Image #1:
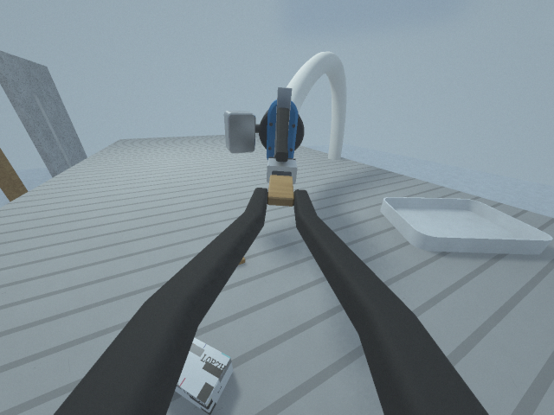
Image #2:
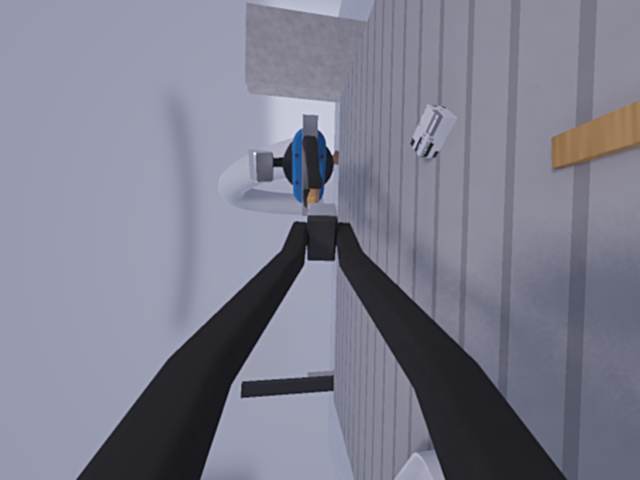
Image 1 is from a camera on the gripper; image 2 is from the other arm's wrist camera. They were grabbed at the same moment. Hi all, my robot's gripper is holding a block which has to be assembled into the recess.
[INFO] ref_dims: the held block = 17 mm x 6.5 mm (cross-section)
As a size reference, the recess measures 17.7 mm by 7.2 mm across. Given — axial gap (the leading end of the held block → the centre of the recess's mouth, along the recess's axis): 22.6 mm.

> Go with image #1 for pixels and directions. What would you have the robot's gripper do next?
Tilt the block's back end 3° nearer to the camera, pivoting on its tip. Move the block 0.007 m further from the camera. Then slide it straight in.
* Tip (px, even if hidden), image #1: [281, 178]
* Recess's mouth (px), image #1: [281, 175]
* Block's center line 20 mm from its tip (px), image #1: [280, 193]
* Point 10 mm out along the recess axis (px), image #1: [281, 180]
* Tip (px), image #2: [311, 209]
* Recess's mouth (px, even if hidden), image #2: [321, 223]
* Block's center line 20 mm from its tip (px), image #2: [314, 200]
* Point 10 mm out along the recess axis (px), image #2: [321, 217]
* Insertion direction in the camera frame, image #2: [0.00, 0.47, -0.88]
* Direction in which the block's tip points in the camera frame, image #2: [-0.06, 0.47, -0.88]
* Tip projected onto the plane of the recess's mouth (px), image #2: [310, 221]
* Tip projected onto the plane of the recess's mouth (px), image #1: [281, 167]
